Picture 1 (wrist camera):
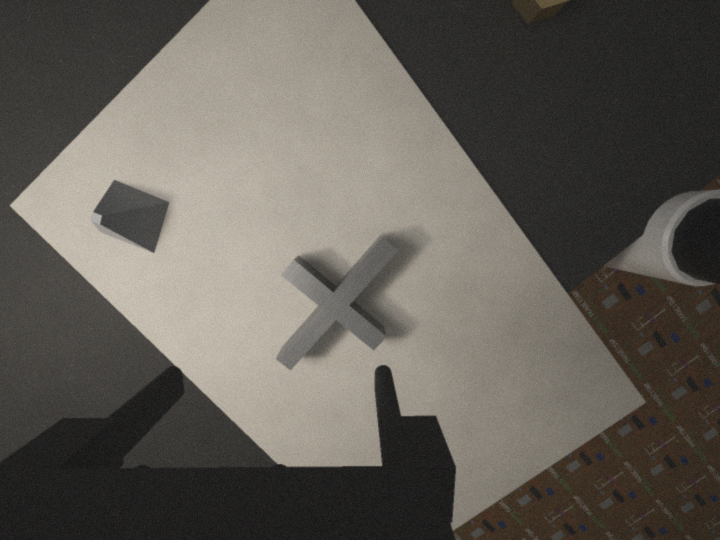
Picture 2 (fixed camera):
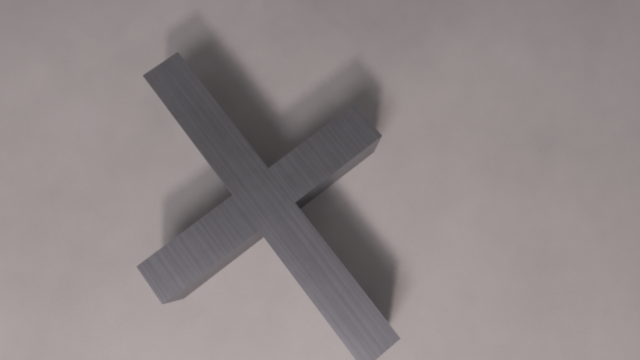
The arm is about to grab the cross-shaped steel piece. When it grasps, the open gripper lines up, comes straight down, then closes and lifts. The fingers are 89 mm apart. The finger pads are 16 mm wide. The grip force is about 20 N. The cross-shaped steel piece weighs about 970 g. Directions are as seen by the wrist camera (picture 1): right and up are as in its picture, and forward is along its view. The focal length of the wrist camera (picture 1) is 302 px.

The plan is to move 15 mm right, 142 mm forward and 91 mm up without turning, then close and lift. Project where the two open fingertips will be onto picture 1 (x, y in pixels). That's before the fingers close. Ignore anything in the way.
(287, 229) and (382, 229)

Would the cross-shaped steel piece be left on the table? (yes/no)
yes
